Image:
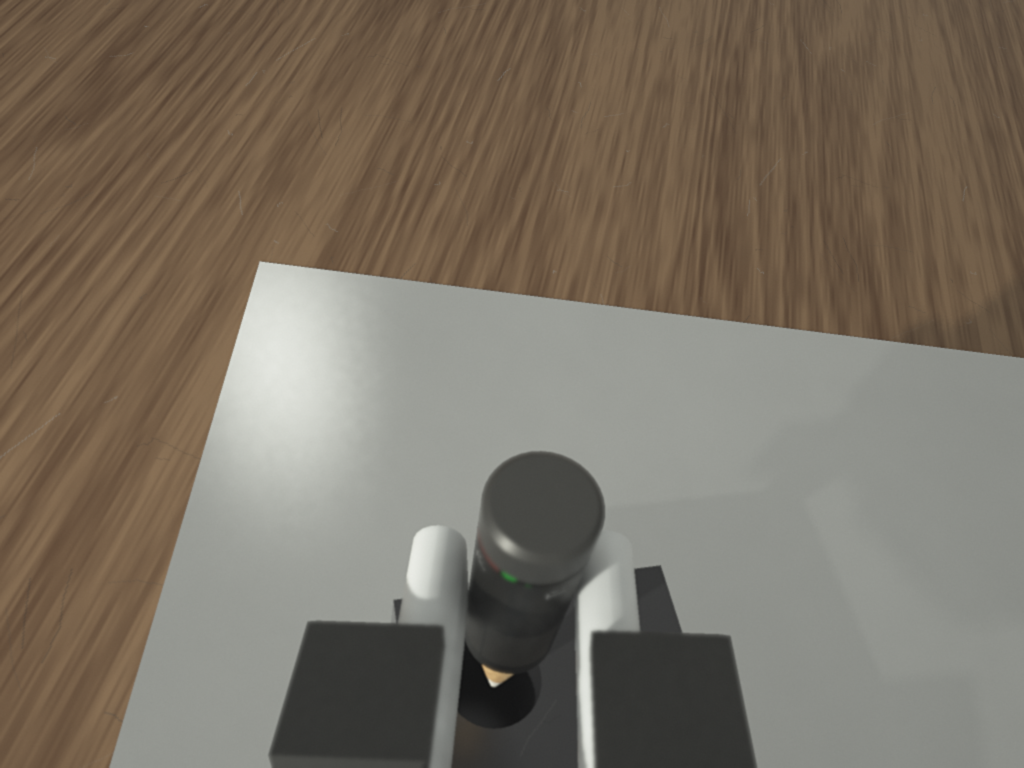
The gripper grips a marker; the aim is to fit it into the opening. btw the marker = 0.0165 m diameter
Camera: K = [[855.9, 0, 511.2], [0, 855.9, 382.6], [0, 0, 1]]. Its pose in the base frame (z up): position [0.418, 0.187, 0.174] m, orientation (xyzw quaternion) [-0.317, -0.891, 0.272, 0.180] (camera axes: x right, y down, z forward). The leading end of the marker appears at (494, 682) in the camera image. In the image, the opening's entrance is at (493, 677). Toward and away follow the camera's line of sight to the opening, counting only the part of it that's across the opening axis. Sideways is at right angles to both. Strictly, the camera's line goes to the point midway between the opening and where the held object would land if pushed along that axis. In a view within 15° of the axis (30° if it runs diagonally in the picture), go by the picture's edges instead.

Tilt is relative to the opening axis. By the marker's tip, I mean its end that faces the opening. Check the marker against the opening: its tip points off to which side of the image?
Right
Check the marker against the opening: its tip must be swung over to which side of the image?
Left
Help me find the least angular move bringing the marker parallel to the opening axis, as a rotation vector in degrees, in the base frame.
[0, -5, 0]
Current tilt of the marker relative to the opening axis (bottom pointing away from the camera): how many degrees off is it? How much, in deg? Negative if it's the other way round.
4
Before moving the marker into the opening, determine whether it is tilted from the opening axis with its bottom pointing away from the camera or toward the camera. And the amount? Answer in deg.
4° away
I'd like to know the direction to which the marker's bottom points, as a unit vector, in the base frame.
[-0.08, 0.00, -1.00]
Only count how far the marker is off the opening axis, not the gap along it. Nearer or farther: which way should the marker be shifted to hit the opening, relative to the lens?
Farther
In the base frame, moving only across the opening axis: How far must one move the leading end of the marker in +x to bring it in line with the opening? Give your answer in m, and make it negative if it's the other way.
-0.0011
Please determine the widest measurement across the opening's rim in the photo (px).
100
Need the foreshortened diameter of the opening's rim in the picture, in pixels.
96
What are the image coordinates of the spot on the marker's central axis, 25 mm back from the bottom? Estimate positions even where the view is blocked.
(503, 648)
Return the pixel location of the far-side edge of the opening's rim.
(510, 634)
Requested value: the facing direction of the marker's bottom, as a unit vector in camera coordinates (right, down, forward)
[-0.09, 0.56, 0.83]
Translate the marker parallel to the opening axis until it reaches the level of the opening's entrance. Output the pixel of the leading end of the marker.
(493, 685)
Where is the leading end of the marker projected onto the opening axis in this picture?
(494, 675)
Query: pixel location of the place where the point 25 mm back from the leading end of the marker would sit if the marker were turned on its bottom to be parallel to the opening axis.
(511, 641)
